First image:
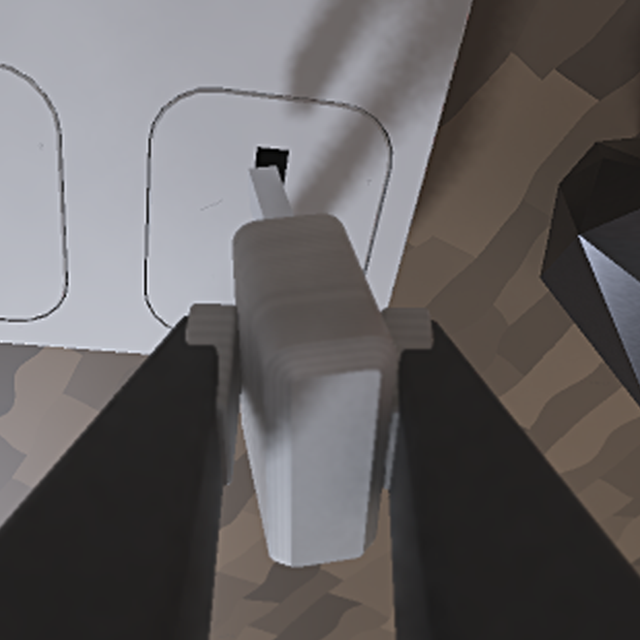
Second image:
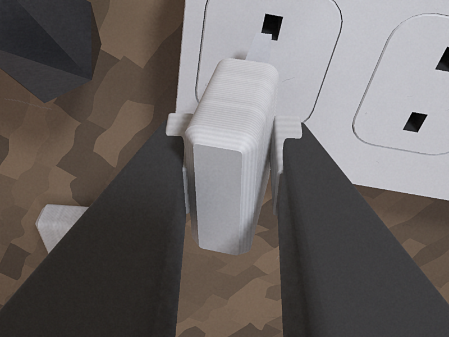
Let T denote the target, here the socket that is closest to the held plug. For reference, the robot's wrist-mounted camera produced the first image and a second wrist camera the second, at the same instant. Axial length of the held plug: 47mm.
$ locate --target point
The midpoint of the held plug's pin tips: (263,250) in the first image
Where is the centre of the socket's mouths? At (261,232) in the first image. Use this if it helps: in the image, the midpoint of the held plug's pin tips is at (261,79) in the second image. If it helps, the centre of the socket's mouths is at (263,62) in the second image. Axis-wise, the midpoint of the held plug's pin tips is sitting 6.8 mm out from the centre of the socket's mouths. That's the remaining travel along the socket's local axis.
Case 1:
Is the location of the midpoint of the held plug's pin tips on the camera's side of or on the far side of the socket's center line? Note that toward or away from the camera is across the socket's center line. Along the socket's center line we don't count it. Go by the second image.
far side
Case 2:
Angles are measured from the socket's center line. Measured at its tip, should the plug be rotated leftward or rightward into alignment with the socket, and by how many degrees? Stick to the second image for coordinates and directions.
Leftward, 8°
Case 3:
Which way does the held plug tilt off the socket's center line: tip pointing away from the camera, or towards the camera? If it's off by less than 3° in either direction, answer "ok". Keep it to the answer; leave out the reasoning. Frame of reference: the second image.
ok
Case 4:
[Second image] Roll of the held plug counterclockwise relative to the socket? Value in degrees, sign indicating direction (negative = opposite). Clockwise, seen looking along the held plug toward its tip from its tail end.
+8
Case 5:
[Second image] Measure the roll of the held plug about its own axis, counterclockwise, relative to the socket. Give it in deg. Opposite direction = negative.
+8
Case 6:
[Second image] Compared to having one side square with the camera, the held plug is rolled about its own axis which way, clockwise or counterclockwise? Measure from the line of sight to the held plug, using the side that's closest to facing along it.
counterclockwise
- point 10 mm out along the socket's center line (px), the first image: (262,268)
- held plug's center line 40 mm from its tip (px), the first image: (318,434)
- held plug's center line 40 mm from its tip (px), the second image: (226,181)
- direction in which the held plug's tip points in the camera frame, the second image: [0.24, -0.68, 0.69]
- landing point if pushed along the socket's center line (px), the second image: (262,66)
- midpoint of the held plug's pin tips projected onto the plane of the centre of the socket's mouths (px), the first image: (262,225)
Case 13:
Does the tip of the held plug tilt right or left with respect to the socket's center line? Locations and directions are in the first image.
left
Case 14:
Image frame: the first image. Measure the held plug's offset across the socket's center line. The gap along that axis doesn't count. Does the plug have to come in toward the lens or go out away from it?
out
